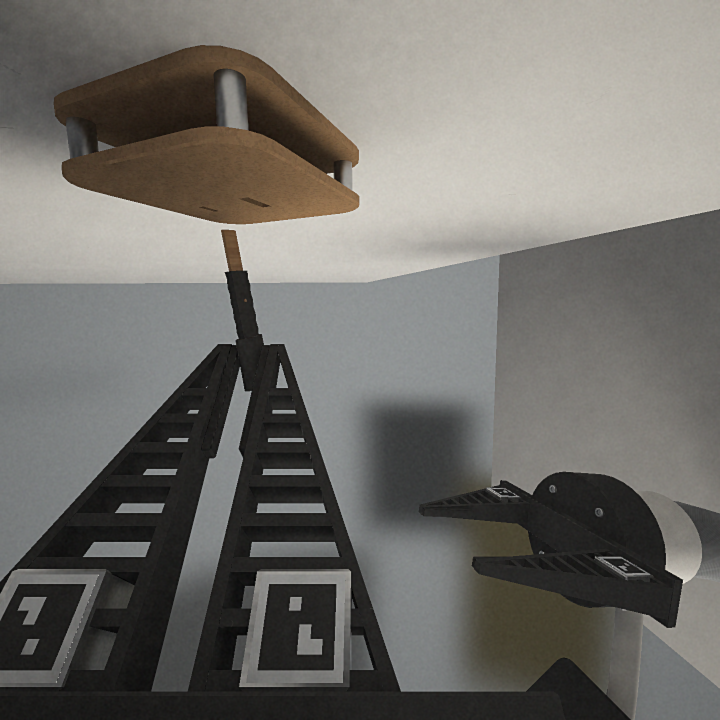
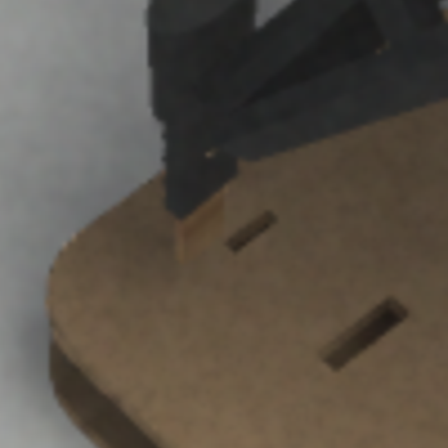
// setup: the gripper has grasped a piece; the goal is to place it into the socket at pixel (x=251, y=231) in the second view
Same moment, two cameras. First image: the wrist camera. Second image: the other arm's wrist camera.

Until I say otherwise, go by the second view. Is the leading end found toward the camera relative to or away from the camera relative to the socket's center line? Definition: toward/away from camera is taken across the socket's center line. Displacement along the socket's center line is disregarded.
Toward
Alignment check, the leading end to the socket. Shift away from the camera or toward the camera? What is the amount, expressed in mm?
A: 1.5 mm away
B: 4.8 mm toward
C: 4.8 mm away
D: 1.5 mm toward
C
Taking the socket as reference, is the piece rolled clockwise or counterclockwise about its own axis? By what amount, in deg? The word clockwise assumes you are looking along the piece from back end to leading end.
Counterclockwise, 1 degree
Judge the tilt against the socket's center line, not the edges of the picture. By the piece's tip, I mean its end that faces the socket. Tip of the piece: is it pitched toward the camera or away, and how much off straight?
Away, 7°
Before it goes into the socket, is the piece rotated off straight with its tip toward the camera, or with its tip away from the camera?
It's rotated with its tip away from the camera.
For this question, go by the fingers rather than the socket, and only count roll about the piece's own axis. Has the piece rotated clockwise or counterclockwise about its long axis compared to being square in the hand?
Counterclockwise
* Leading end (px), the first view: x=228, y=230
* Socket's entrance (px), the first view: x=209, y=209
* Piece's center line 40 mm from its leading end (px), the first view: x=254, y=367
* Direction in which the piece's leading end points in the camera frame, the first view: [-0.13, -0.97, -0.20]
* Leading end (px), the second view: x=200, y=246
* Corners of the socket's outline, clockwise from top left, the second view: x=223, y=242, x=267, y=209, x=279, y=220, x=234, y=253
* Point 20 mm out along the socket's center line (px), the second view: x=258, y=103
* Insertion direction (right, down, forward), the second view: [0.08, 0.50, 0.86]
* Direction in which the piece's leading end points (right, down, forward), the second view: [0.10, 0.38, 0.92]
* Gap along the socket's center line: 4.3 mm
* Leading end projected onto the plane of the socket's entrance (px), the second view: x=199, y=272
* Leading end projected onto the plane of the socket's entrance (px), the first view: x=227, y=214
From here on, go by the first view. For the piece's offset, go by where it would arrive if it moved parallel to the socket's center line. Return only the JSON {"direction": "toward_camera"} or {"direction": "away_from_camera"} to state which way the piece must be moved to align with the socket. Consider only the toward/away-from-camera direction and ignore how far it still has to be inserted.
{"direction": "toward_camera"}
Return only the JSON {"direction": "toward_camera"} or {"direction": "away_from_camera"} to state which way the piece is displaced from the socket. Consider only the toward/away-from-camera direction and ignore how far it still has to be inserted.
{"direction": "away_from_camera"}
